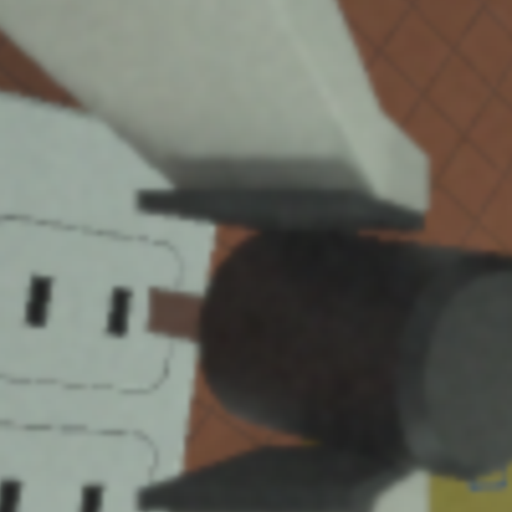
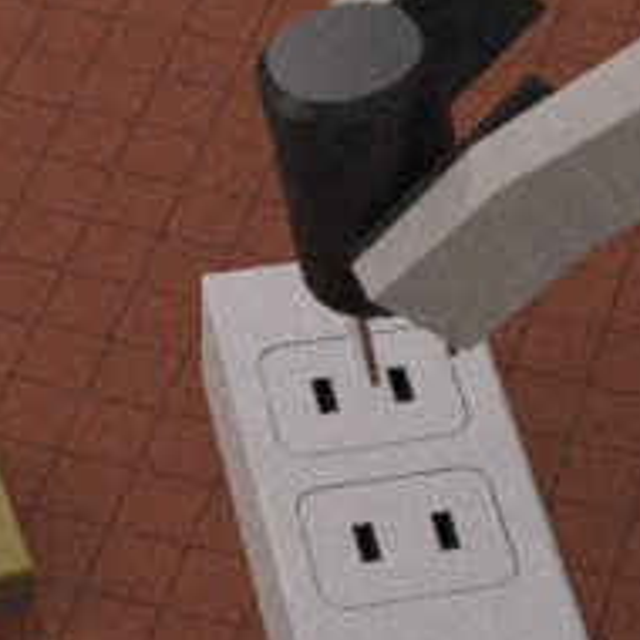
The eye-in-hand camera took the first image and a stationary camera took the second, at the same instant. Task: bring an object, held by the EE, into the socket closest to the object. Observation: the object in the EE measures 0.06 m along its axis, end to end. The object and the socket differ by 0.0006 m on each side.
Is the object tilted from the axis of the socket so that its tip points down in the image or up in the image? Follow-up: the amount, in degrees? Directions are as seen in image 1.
6.4° up
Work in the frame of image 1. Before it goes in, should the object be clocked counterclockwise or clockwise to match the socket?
clockwise
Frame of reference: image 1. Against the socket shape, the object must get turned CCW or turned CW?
CW
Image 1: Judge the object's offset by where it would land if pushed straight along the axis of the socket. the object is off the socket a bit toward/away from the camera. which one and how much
away, 0.8 mm
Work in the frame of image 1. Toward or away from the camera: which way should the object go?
Toward the camera
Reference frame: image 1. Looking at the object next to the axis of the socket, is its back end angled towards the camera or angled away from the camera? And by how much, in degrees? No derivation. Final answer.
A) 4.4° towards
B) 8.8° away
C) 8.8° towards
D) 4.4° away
B
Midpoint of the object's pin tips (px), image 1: (193, 308)
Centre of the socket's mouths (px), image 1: (79, 306)
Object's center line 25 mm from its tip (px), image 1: (305, 330)
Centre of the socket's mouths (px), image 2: (406, 536)
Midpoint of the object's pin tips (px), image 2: (409, 360)
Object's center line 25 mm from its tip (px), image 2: (382, 235)
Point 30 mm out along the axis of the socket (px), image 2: (412, 406)
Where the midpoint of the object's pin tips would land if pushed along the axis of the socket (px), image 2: (401, 537)
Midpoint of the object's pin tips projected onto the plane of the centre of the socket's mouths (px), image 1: (85, 307)
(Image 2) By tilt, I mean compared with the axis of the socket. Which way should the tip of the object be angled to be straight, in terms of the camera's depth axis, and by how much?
Away from the camera, 2.6°
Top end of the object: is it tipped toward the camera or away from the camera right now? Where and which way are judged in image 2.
away
